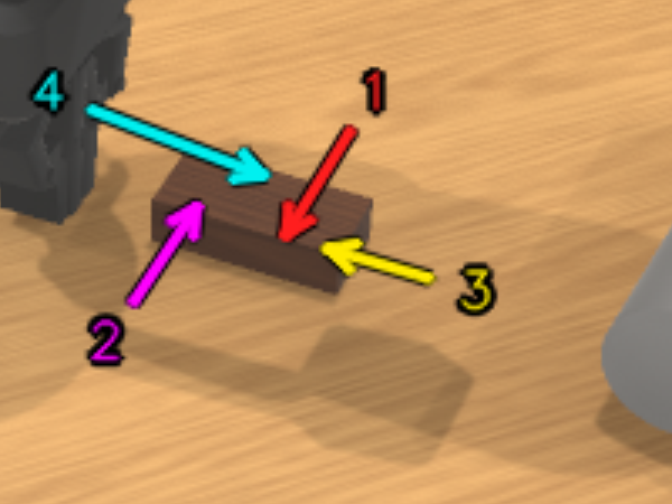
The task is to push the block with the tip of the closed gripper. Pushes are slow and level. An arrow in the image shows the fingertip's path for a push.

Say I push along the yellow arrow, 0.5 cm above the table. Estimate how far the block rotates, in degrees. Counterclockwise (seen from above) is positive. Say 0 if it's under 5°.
0
